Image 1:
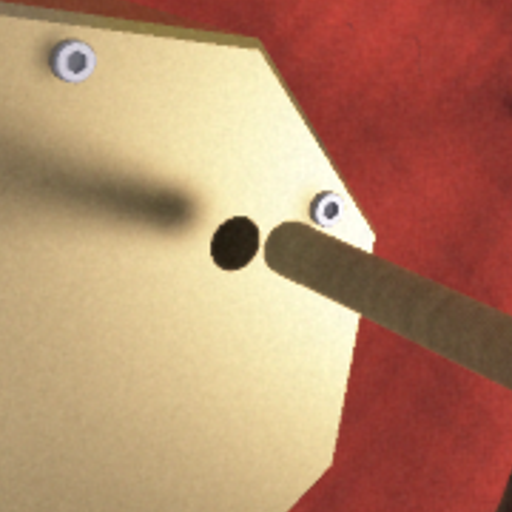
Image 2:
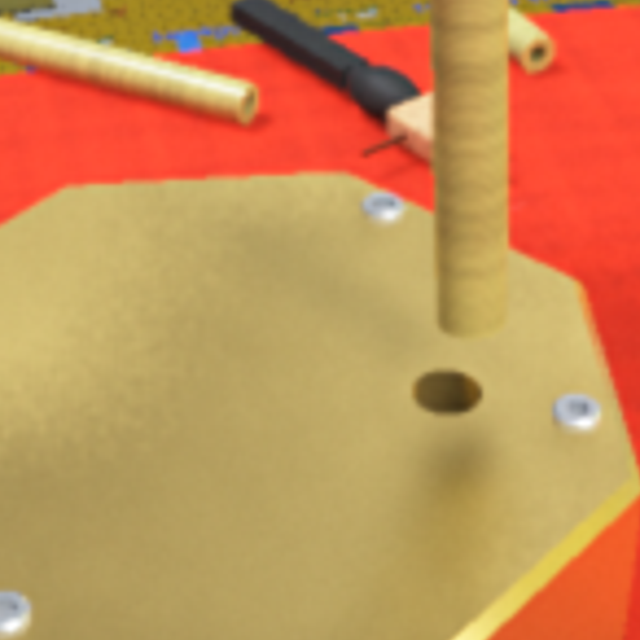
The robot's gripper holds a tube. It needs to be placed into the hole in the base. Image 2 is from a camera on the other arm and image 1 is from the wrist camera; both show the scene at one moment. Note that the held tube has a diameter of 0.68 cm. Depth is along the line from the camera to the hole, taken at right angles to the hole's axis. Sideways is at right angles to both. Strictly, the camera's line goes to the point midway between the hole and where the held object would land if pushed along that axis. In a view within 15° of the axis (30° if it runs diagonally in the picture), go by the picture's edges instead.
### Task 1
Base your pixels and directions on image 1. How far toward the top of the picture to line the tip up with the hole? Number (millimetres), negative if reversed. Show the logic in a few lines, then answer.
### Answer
Tip at [288, 247], hole at [235, 243]
Gap along the axis ≈ 8.7 mm
Pushed straight in, it lands at [246, 229]
Its miss has a component of 17.0 px toward the top of the picture
Scale that way ≈ 8.26 px/mm
Offset = 17.0 / 8.26 = 2.1 mm
Final answer: -2.1
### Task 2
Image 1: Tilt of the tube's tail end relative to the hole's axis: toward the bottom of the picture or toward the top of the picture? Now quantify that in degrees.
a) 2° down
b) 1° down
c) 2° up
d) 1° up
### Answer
a
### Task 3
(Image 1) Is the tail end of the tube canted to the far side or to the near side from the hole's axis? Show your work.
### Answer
If it were straight, the tube would be seen about 38° from end-on
It's seen about 36° from end-on
Its tail end leans 38 - 36 = 2° to the near side, so its tip points to the far side
Final answer: near side
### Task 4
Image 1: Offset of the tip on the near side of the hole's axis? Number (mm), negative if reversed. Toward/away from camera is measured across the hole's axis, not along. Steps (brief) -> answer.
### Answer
Image 1: tip at [288, 247], hole at [235, 243]
Image 2: tip at [471, 318], hole at [446, 392]
Let g be the gap along the axis, d the offset away from image 1's camera, and s the offset downward in image 1
s ≈ -2.1 mm
In image 1 it looks 5.7 mm out along the axis: 0.6 g + 0.8 d + 0.01 s = 5.7
In image 2 it looks 7.2 mm out along the axis: 0.77 g - 0.52 d - 0.37 s = 7.2
Solving: g = 8.7 mm, d = 0.6 mm
Final answer: -0.6
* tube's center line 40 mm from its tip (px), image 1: [499, 346]
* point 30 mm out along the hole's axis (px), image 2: [458, 132]
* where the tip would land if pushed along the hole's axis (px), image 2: [467, 388]
